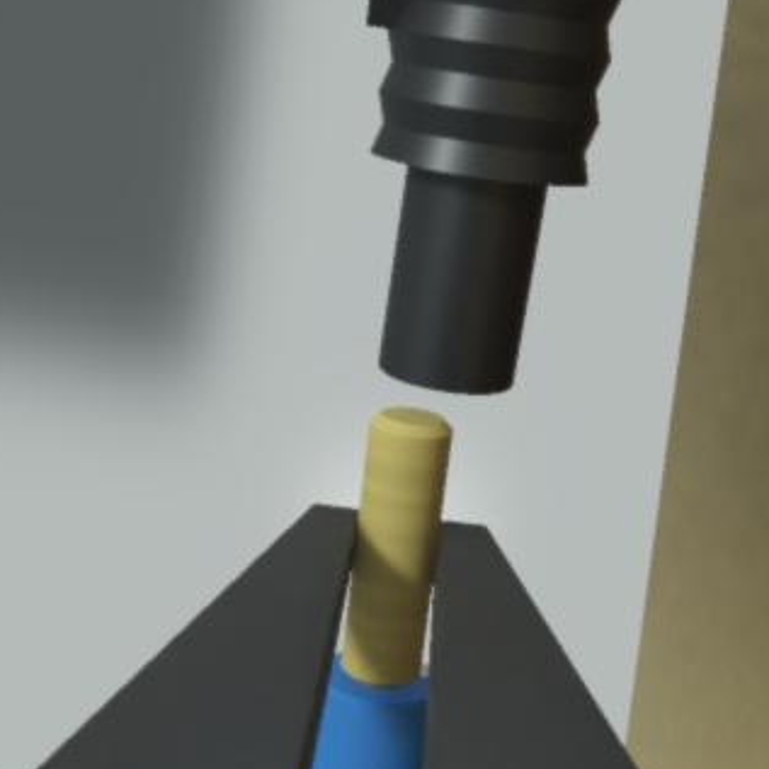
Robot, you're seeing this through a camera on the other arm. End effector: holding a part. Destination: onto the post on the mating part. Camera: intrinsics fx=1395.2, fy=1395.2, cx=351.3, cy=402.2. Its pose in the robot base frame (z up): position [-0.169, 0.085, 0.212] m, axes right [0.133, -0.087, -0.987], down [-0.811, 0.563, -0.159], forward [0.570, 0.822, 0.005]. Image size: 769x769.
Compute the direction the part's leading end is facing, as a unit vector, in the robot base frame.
[-0.64, 0.77, -0.01]

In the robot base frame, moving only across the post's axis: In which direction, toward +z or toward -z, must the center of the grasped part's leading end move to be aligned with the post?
+z

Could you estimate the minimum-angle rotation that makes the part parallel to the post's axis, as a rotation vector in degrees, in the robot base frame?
[-1, -1, 0]

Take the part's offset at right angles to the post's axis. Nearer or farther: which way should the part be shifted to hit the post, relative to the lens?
Nearer

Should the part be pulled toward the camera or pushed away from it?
pulled
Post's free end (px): (412, 416)
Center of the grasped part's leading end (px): (445, 376)
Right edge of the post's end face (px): (444, 420)
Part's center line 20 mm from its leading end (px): (475, 190)
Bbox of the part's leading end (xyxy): [377, 357, 512, 395]
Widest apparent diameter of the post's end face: 64 px
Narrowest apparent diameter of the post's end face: 17 px
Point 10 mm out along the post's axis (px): (424, 323)
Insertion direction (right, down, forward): [-0.11, 0.96, 0.26]
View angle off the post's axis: 75°
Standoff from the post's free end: 4 mm
